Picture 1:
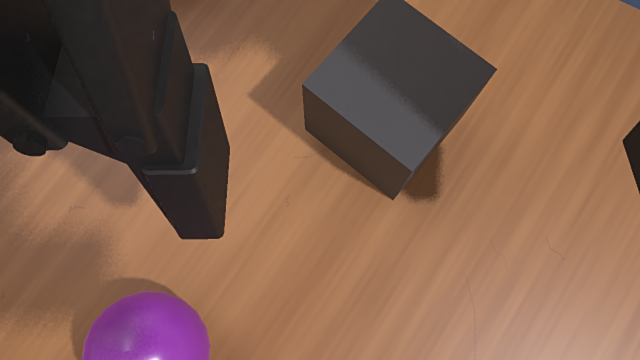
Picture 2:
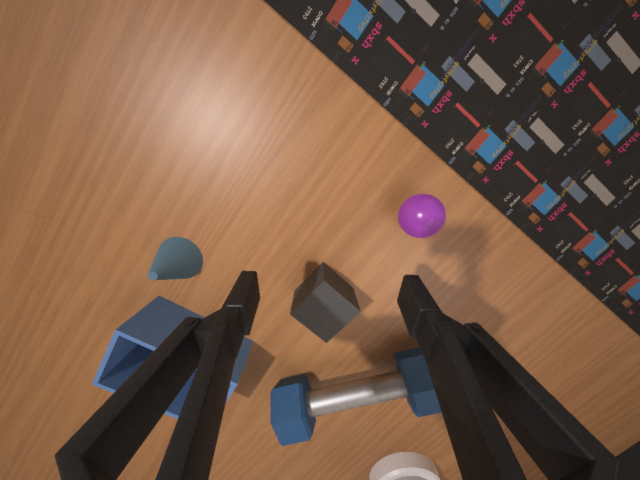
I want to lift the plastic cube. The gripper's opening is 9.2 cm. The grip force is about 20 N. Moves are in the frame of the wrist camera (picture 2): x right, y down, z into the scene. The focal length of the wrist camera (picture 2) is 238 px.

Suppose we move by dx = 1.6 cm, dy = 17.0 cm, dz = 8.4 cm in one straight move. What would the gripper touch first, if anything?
The dumbbell

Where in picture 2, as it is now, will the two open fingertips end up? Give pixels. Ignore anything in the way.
(296, 439) and (387, 440)

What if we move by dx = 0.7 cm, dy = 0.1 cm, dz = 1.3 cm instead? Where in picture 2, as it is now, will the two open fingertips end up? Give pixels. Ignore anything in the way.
(273, 283) and (403, 286)

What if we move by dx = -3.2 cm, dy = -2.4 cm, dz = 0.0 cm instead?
(209, 248) and (350, 252)

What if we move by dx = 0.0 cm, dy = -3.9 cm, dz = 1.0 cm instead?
(262, 225) and (395, 229)

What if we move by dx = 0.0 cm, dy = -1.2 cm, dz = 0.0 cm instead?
(258, 266) and (399, 269)

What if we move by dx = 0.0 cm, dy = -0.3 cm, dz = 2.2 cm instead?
(266, 275) and (389, 278)

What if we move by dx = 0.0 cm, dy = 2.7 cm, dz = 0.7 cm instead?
(261, 323) and (396, 326)

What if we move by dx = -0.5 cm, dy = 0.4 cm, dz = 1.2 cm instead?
(256, 287) and (387, 290)
